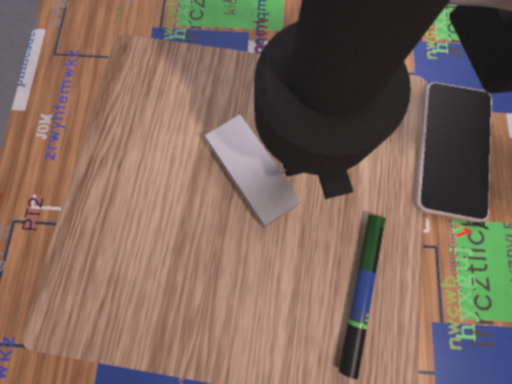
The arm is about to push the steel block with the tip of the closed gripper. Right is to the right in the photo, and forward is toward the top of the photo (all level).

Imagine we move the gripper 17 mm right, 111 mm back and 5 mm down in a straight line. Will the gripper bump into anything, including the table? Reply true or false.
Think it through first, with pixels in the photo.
Path of the gripper's tip: [294, 167] to [315, 286]
Height above the table: 14 mm to 8 mm
After 15 mm, a finger hits the steel block at [290, 185].
Answer: true
